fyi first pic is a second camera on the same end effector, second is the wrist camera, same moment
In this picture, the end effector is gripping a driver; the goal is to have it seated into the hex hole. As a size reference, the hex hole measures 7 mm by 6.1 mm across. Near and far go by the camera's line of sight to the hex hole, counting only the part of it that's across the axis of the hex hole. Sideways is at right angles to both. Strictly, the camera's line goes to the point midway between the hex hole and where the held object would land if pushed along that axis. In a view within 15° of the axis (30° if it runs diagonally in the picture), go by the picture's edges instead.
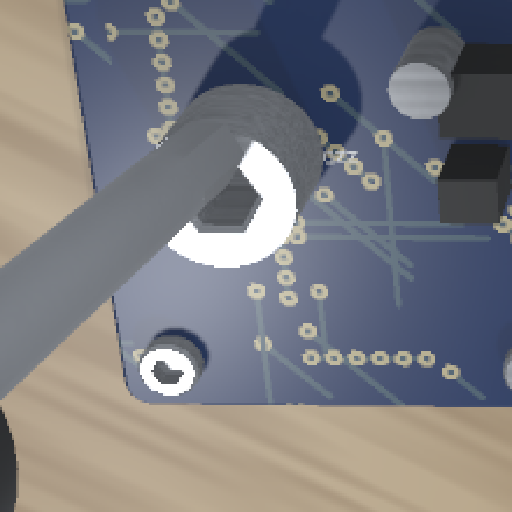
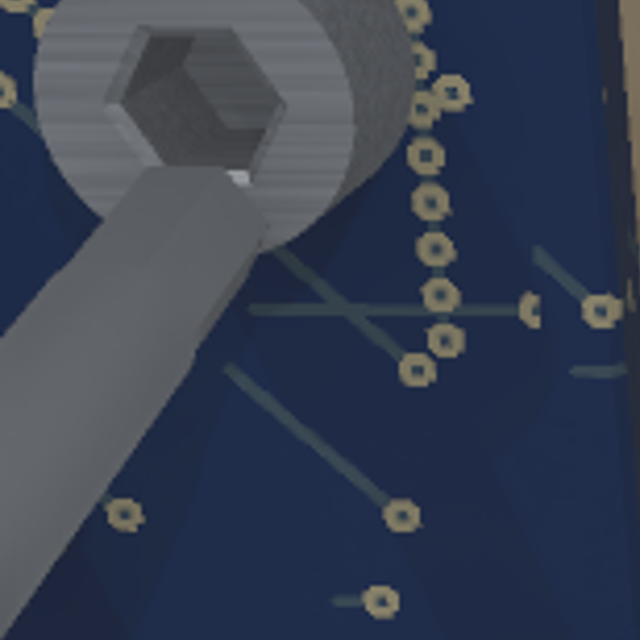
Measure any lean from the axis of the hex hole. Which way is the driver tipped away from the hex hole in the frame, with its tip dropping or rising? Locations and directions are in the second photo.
rising

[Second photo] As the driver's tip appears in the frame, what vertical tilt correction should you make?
Tip tilted down

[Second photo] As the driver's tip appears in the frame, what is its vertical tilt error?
Tip tilted up

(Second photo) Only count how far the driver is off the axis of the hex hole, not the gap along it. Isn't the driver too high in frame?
No

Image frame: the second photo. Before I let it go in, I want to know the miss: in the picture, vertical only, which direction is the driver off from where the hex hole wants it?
Down

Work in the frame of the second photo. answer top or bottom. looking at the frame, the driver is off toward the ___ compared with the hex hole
bottom
